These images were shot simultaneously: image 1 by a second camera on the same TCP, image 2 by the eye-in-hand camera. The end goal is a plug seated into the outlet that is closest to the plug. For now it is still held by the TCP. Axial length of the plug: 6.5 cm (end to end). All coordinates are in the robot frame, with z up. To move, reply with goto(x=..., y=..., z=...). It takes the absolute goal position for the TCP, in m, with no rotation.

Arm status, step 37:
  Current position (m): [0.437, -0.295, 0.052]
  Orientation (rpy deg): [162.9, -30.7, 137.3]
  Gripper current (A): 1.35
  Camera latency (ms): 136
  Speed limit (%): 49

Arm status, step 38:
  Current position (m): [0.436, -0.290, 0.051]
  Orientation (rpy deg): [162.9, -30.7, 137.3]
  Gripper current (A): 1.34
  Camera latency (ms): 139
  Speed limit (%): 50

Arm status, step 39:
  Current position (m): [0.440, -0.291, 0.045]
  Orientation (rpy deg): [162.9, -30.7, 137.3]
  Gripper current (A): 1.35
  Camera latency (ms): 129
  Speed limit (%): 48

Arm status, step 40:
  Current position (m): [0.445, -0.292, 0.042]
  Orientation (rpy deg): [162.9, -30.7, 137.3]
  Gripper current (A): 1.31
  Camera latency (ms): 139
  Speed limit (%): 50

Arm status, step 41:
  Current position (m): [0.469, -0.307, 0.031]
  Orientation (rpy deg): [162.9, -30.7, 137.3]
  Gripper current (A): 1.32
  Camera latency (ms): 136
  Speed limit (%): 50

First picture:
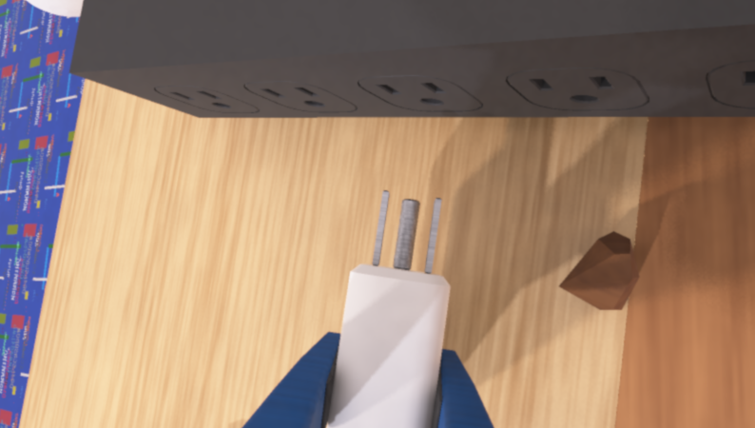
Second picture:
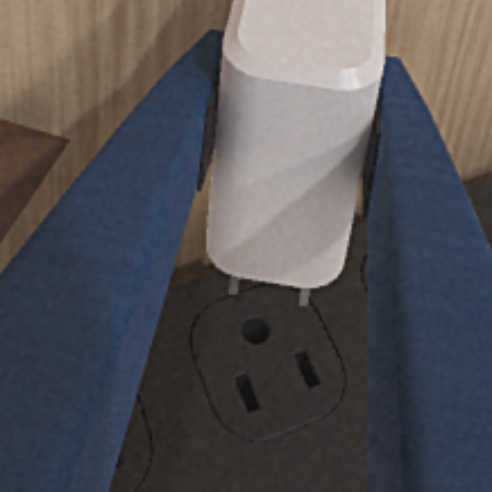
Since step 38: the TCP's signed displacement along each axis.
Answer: [0.033, -0.017, -0.020]
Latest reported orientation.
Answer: [162.9, -30.7, 137.3]
